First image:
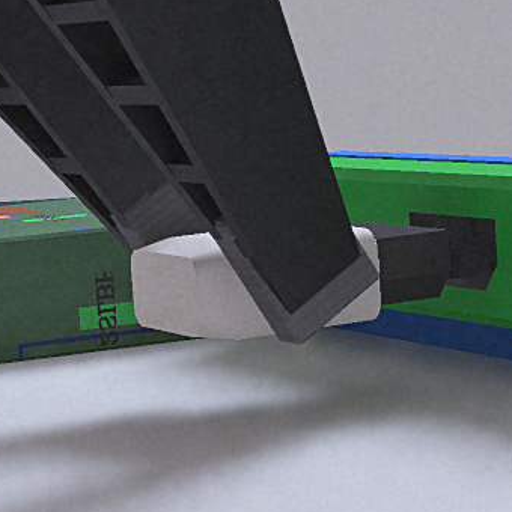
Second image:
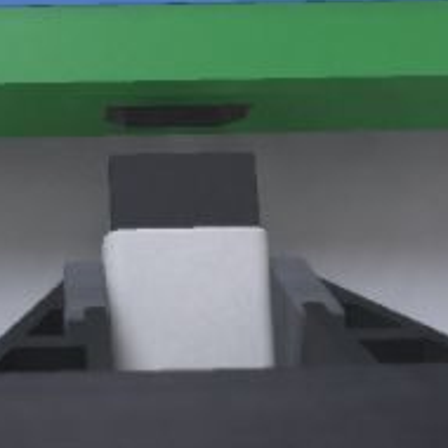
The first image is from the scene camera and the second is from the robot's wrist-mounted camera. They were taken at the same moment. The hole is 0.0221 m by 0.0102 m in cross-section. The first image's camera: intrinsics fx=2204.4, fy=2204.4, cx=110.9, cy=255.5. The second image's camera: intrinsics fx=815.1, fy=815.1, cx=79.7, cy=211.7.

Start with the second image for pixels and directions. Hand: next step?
It's lined up and straight, so push it straight in.
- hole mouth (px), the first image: x=452, y=251
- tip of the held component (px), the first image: x=409, y=259
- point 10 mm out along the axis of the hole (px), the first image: x=392, y=259
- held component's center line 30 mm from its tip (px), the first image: x=220, y=284
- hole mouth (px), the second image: x=176, y=116
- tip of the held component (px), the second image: x=178, y=161
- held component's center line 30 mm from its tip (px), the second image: x=188, y=360
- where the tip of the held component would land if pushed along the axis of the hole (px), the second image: x=176, y=117
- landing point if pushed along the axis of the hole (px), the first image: x=452, y=253
